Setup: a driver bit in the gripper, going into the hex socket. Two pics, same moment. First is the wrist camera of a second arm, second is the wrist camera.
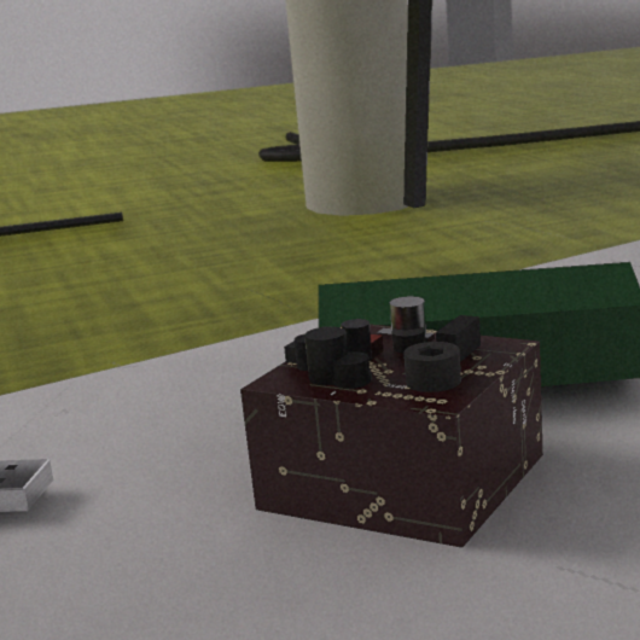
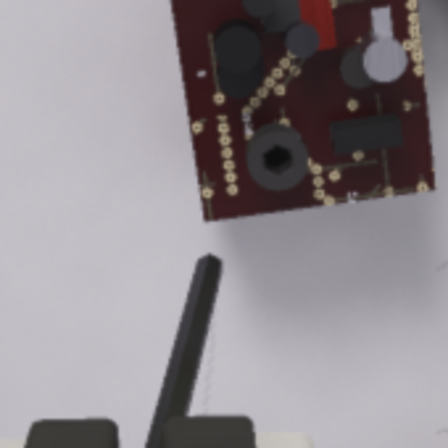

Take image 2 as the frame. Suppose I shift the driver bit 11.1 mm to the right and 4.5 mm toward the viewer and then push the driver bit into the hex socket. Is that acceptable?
No. Swing the driver bit's tail end 11° to the right and 11° toward the viewer, pivoting on its tip. Roll it 7° anticlockwise, as seen from its tail end. Then make that move, and guide it straight in.
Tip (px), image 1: (414, 203)
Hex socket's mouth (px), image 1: (431, 351)
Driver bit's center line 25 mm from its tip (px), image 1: (419, 32)
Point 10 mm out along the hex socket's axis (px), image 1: (427, 292)
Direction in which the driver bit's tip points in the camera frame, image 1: [-0.05, 0.83, 0.56]
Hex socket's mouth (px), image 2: (278, 161)
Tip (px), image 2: (210, 264)
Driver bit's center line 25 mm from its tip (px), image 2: (177, 391)
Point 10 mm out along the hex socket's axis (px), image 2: (283, 180)
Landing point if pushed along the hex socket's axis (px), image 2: (207, 200)
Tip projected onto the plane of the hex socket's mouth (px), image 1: (426, 377)

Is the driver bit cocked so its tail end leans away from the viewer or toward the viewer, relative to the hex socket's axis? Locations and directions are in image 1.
Toward

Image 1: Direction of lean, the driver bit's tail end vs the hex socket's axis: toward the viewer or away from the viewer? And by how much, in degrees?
Toward, 15°
